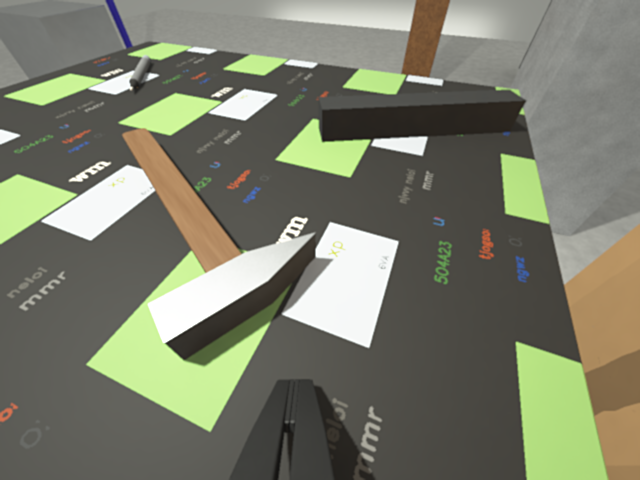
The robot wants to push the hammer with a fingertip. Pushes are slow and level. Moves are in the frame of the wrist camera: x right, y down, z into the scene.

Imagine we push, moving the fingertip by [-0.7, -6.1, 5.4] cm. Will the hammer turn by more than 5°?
Yes
